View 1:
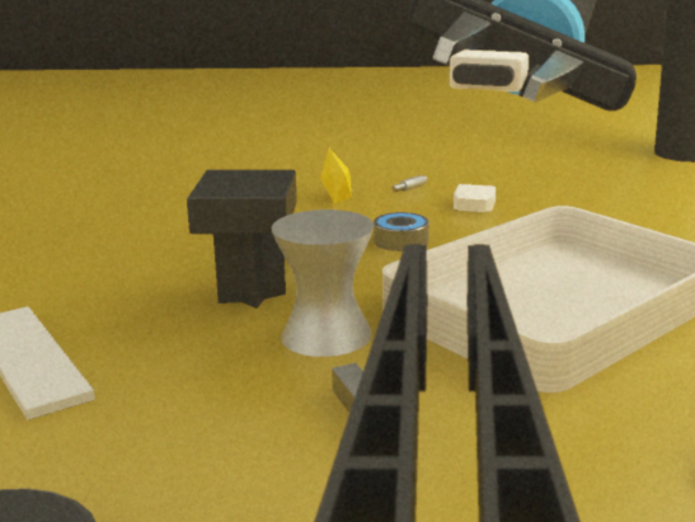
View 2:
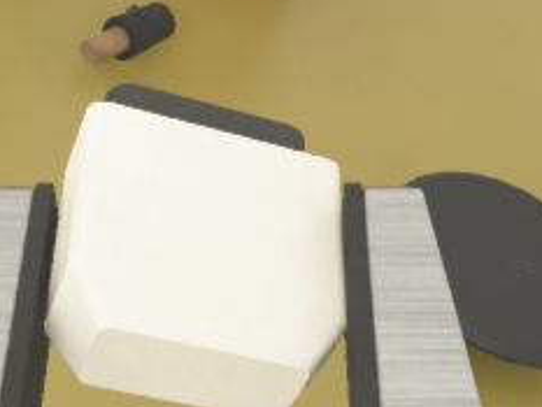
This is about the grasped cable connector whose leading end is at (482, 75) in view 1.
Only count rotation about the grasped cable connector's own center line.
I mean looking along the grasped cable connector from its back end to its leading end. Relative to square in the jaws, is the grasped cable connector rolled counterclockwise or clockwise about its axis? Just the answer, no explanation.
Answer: Clockwise
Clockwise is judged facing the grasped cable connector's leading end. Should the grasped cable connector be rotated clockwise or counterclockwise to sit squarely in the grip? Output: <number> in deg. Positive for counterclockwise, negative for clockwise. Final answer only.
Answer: -20
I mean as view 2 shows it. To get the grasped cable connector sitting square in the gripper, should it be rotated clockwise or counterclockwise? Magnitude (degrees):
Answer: Counterclockwise, 20°
